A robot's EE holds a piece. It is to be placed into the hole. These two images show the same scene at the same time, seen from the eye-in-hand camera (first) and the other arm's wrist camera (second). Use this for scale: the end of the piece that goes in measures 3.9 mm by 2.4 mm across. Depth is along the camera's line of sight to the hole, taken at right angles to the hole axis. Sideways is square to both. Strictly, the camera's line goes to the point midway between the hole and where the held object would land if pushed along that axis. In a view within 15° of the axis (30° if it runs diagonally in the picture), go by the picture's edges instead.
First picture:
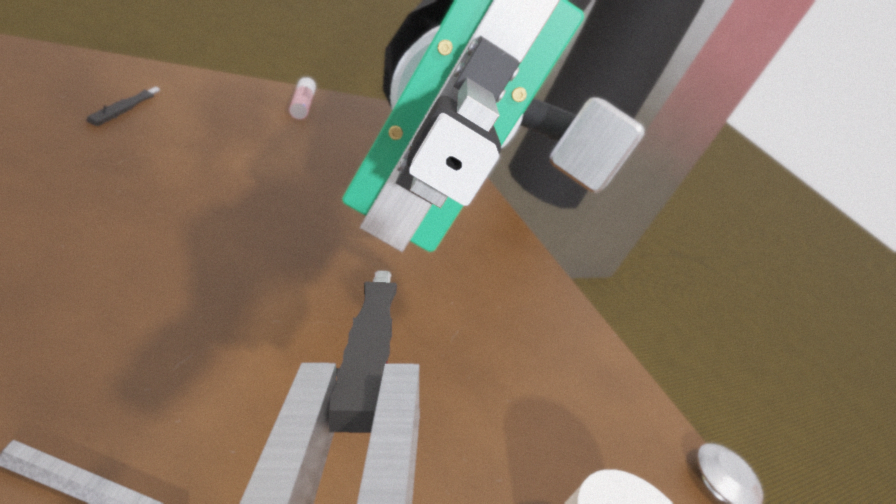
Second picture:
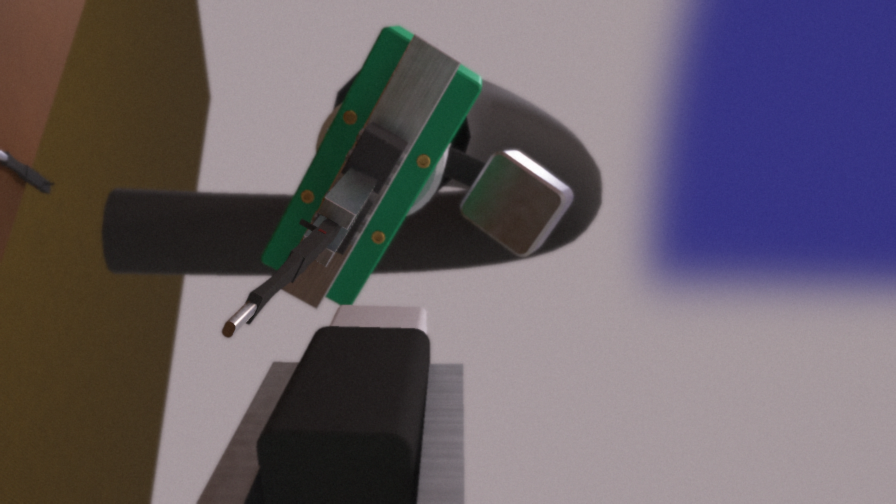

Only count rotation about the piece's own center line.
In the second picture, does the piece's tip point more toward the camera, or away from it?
Toward
